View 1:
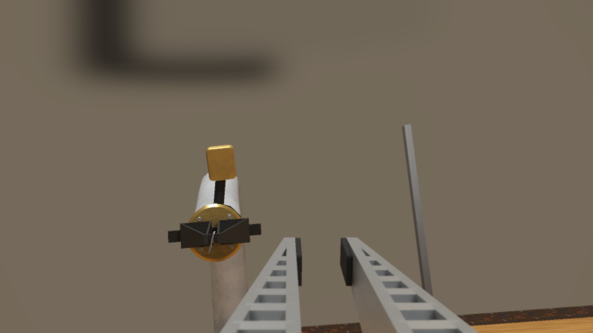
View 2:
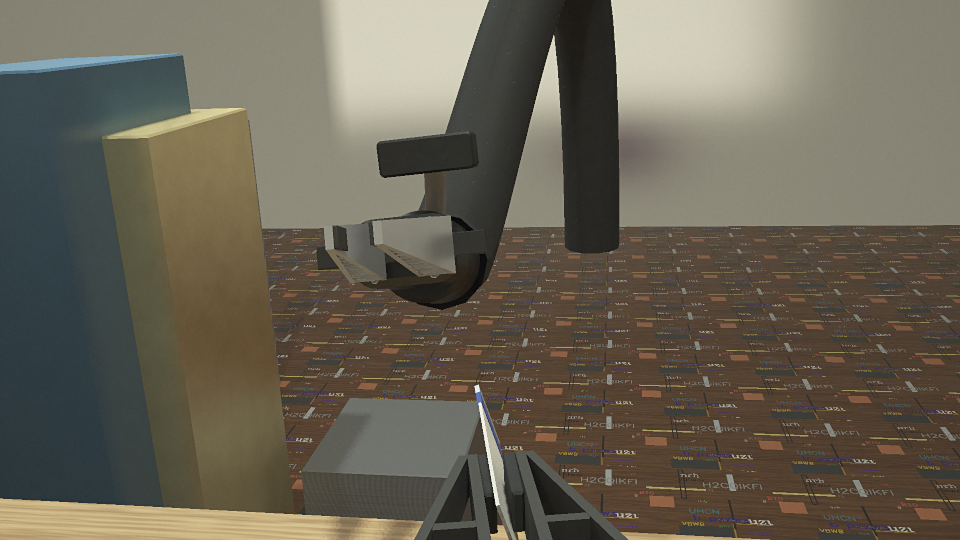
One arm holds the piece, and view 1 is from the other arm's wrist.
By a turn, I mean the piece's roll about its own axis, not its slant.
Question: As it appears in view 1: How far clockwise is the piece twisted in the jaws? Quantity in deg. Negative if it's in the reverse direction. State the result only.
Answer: +16
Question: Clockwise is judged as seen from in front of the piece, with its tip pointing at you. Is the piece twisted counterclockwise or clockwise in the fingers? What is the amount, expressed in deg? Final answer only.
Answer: clockwise, 16°
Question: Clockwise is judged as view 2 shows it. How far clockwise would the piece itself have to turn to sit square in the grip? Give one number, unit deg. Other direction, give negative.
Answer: +16
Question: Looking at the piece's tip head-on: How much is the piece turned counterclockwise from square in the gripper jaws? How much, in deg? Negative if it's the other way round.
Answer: -16
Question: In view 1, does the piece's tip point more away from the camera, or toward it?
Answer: toward
